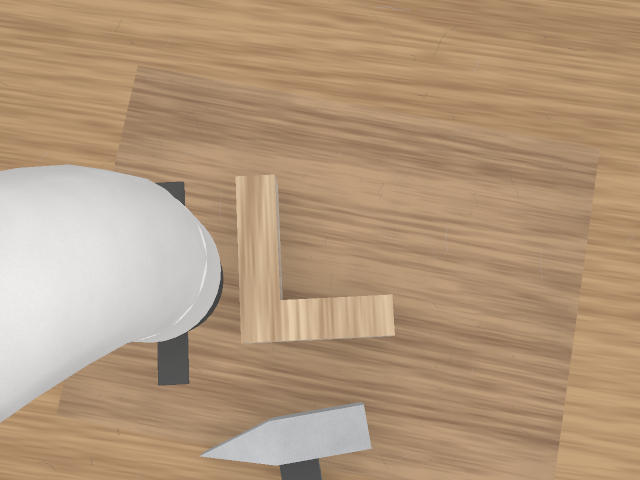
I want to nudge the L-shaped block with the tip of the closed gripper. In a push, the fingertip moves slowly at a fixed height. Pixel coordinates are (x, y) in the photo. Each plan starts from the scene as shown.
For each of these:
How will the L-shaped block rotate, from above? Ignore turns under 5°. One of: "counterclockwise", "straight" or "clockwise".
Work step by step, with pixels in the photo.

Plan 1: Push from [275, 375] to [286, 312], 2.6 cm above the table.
Center of mass: [290, 283]
Looking along the push, its line passes 0.2 cm right of the center of mass.
That leaves almost no lever to turn it.
Answer: straight

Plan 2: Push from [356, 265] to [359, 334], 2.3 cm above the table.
Center of mass: [290, 283]
Looking along the push, its line passes 4.2 cm left of the center of mass.
Pushing on the left turns it clockwise.
Answer: clockwise

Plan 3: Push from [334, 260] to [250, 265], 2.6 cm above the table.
Center of mass: [290, 283]
Looking along the push, its line passes 1.2 cm right of the center of mass.
Pushing on the right turns it counterclockwise.
Answer: counterclockwise
